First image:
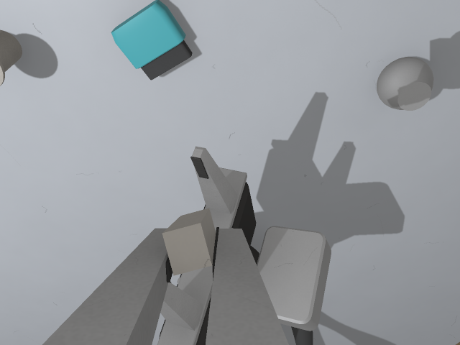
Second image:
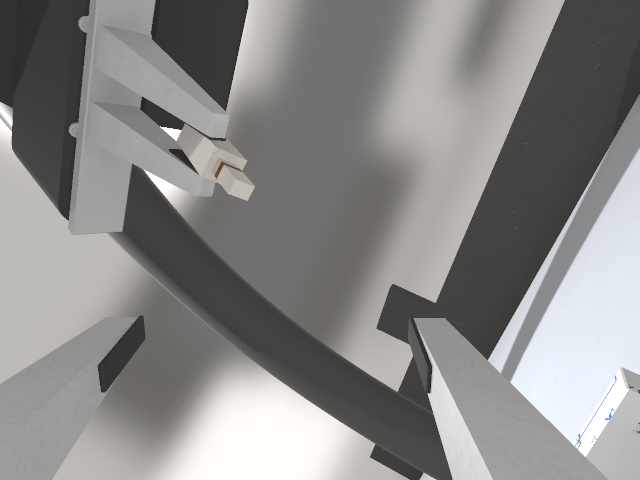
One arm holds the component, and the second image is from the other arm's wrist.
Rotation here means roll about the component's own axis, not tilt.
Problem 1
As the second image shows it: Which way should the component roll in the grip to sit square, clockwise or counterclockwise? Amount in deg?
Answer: Counterclockwise, 15.3°

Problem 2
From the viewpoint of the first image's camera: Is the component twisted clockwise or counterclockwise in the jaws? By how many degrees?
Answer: Counterclockwise, 15.3°
